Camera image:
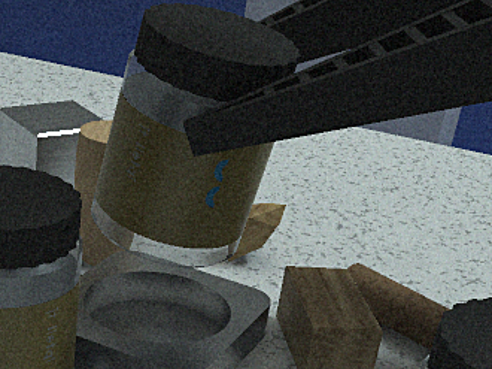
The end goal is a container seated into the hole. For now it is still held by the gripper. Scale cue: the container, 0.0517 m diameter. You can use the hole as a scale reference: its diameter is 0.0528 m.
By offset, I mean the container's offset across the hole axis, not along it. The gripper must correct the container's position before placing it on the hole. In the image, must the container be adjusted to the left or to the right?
To the right
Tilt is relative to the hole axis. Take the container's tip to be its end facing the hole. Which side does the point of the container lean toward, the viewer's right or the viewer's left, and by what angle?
The viewer's left, 9°
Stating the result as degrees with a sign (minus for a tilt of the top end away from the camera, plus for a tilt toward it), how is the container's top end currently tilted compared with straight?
+4°
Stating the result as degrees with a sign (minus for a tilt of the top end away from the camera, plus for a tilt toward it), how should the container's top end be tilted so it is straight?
-4°
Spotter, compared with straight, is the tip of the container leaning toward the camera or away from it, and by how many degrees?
Away from the camera, 4°
